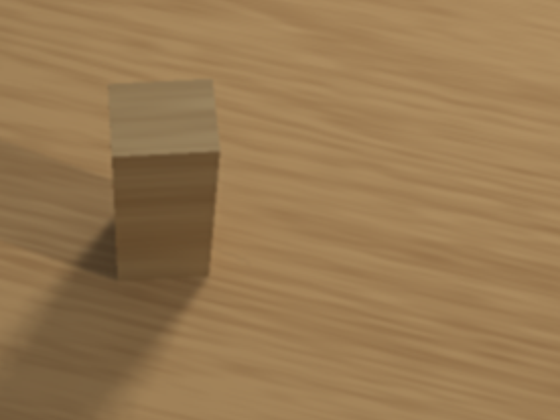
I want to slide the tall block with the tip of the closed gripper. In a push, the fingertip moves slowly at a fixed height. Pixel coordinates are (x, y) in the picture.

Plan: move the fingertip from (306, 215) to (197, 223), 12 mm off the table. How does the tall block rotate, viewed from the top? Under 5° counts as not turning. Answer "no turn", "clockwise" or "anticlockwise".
no turn

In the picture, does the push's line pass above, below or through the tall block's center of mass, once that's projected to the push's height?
Through it

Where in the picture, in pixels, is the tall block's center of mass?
(162, 186)
